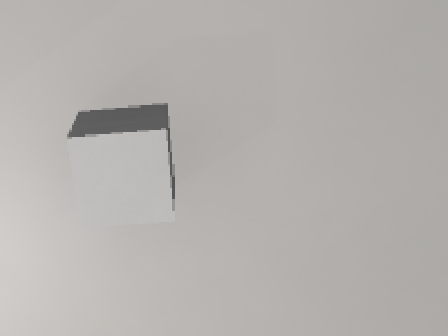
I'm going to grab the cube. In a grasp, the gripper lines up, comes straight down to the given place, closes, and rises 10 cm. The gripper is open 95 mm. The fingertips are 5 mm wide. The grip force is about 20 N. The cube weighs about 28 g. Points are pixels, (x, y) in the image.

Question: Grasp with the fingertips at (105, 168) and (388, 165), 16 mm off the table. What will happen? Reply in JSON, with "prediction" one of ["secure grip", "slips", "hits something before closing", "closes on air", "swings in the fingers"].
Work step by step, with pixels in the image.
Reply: Way in: a finger hits the cube at (97, 177).
Answer: {"prediction": "hits something before closing"}
